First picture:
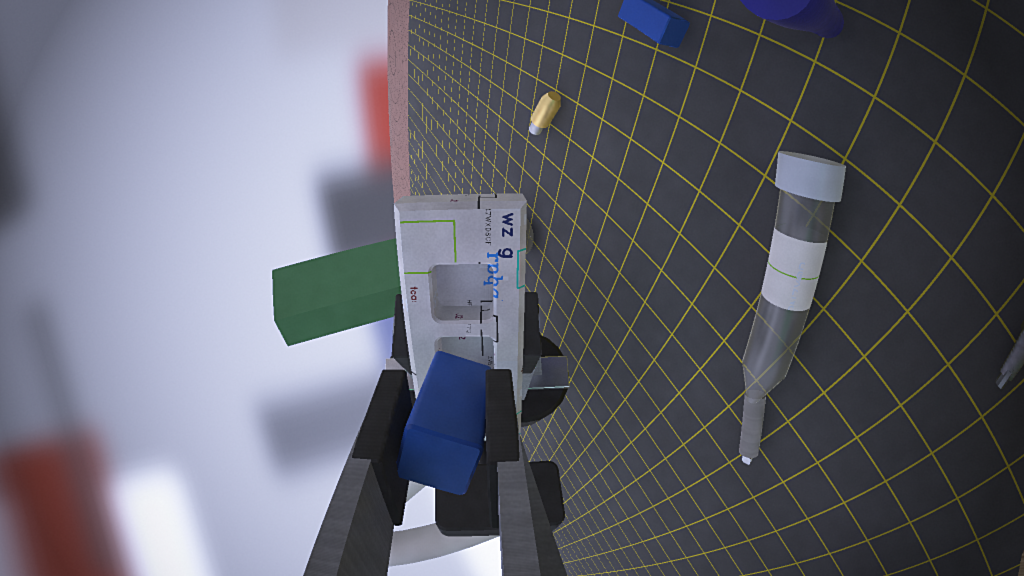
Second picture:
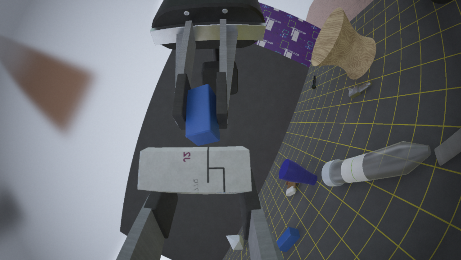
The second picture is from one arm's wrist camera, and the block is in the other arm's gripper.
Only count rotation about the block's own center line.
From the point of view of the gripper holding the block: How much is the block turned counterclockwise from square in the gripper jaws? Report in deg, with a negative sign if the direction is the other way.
-18.5
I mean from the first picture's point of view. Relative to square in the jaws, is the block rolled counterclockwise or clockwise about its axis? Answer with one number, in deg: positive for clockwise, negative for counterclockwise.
+18.5
